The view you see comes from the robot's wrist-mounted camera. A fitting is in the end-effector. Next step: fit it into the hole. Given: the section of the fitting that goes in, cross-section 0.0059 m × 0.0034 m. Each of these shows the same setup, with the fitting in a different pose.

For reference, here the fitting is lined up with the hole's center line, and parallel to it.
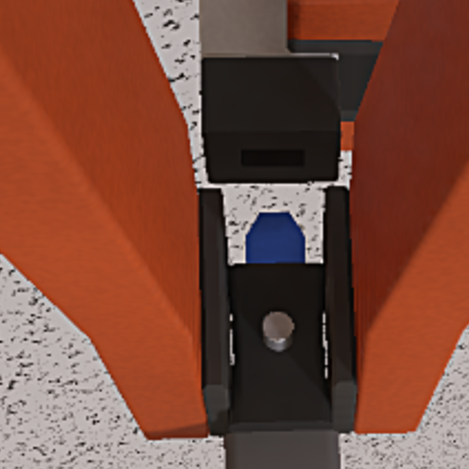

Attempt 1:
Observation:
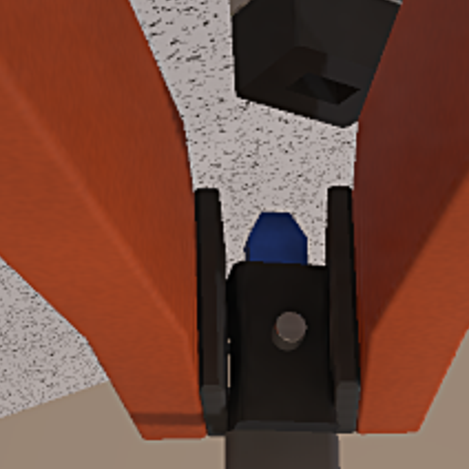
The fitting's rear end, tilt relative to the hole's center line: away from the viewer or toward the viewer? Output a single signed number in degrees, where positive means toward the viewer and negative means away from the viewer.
1
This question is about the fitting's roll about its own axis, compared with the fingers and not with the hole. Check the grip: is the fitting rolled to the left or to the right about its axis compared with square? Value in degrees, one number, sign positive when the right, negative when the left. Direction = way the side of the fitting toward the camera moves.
11
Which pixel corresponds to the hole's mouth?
(323, 89)
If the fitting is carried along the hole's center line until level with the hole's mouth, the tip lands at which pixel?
(268, 130)

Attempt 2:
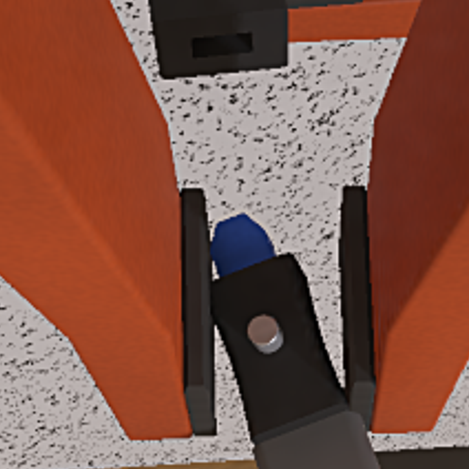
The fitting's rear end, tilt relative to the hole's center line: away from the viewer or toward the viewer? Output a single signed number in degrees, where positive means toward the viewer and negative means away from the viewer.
0
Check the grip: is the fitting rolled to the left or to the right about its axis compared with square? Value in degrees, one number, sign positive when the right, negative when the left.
-12
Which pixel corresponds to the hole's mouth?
(222, 45)
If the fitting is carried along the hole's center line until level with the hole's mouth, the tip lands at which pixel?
(207, 47)

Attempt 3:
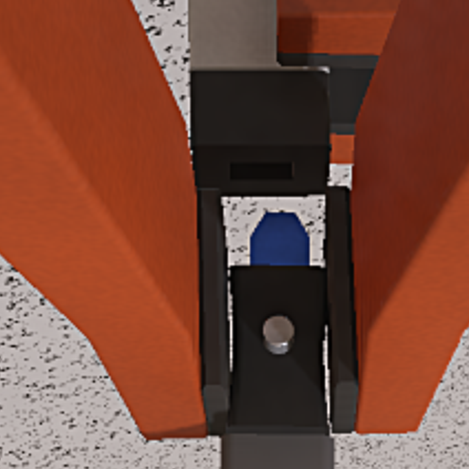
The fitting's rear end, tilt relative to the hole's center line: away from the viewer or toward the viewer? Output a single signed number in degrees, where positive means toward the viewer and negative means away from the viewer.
-2
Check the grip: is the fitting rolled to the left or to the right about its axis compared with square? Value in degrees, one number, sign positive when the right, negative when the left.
0
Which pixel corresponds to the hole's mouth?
(261, 171)
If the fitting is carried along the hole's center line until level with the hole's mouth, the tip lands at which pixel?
(279, 172)

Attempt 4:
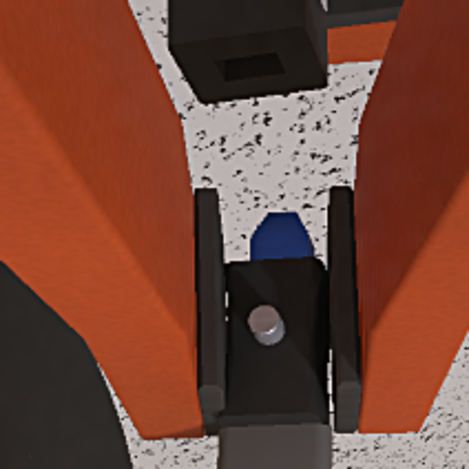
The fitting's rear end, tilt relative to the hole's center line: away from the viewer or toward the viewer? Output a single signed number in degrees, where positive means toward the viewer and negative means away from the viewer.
1
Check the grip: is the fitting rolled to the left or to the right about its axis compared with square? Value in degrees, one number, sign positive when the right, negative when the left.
-12
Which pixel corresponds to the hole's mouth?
(250, 67)
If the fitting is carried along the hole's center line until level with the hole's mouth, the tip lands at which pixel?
(281, 104)

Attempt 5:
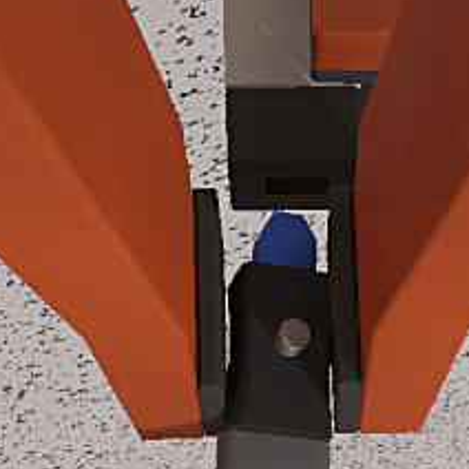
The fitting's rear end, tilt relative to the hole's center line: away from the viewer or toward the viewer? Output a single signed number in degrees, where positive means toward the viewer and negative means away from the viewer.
-3
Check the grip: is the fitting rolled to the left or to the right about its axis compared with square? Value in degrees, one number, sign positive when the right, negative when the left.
14
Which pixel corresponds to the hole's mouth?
(296, 186)
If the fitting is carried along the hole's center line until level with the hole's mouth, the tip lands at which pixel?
(285, 173)

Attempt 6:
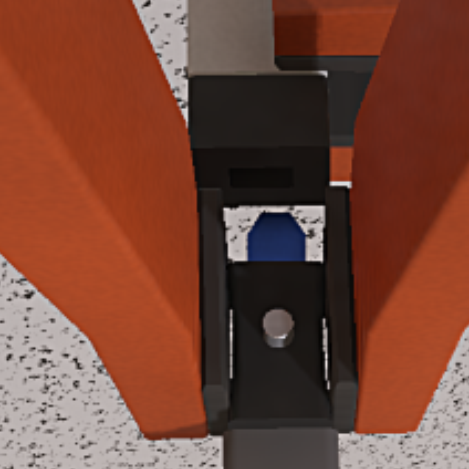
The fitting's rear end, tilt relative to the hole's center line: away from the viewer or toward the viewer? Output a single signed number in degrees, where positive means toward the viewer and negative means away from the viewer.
-3
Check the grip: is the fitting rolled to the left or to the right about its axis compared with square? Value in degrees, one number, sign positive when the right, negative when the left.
0
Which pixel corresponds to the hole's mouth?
(261, 177)
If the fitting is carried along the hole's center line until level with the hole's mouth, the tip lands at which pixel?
(275, 191)

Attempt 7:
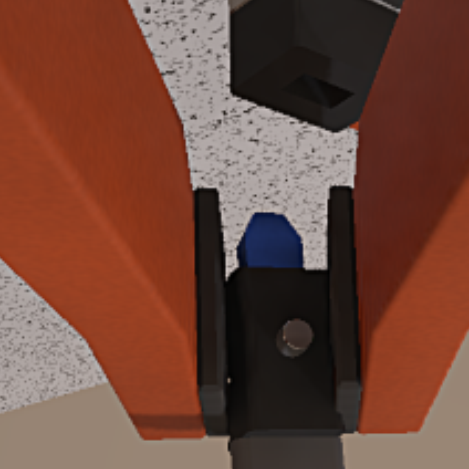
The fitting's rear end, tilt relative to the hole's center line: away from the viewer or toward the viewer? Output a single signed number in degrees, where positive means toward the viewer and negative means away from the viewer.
-4
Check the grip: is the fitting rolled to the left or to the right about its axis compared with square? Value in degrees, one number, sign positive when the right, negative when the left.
17
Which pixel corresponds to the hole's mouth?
(318, 91)
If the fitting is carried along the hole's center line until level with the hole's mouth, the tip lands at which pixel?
(264, 125)
